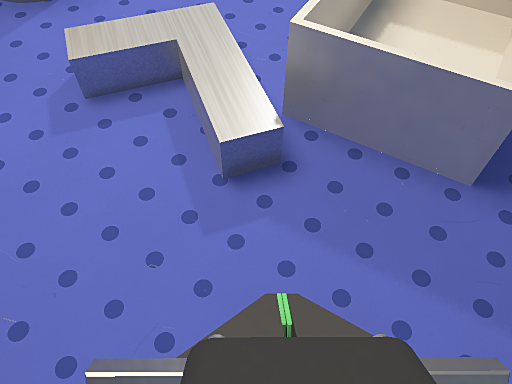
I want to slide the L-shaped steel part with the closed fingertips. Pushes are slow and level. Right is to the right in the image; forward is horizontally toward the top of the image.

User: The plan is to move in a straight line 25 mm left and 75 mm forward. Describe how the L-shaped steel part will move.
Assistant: It slides along with almost no turn.

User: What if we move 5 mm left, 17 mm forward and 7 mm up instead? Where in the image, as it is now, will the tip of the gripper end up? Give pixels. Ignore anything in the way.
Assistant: (264, 245)

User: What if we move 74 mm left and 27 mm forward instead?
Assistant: (76, 229)

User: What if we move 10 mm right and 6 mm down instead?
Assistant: (310, 308)

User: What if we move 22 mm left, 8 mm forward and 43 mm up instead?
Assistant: (203, 208)
